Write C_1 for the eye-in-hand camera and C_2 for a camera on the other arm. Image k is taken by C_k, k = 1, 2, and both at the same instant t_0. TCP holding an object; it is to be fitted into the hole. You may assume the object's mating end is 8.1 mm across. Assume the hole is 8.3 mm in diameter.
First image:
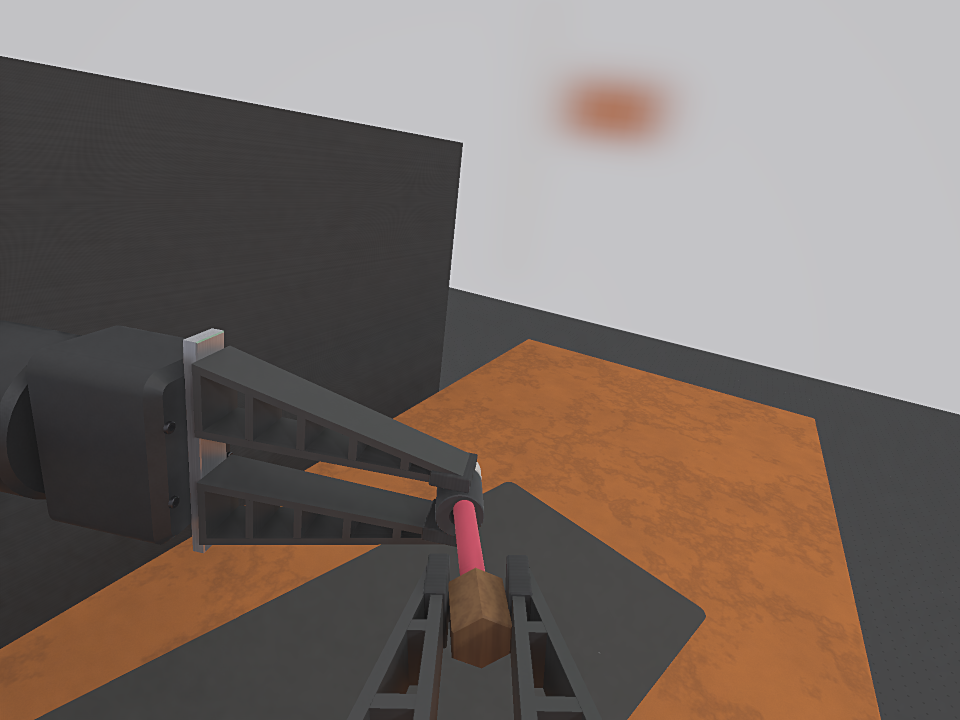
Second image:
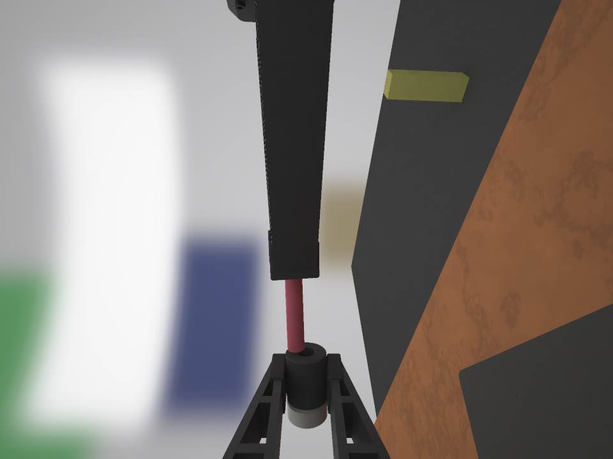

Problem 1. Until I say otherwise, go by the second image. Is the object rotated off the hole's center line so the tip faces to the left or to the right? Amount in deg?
0 deg
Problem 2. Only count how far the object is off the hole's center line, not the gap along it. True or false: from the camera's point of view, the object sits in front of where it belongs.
False
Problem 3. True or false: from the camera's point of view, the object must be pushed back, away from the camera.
False
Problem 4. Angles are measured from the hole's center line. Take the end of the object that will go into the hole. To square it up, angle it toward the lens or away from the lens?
Away from the lens
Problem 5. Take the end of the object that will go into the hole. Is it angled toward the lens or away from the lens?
Toward the lens
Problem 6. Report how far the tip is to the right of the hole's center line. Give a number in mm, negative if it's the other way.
-4.5
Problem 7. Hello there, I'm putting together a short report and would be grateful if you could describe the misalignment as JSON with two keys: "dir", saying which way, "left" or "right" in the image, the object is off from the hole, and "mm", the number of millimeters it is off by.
{"dir": "left", "mm": 4.5}
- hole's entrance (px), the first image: [459, 516]
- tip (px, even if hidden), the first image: [463, 508]
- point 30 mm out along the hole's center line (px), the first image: [460, 572]
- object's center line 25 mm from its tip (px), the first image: [469, 552]
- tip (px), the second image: [296, 349]
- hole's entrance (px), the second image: [305, 352]
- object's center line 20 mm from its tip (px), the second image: [294, 308]
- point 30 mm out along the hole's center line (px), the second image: [304, 290]
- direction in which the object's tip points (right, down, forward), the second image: [0.03, 1.00, 0.08]
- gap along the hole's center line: 0.8 mm
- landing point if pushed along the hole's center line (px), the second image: [296, 351]
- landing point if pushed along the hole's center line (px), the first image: [463, 506]
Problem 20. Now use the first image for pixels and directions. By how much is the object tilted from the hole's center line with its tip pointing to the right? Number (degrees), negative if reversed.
-4
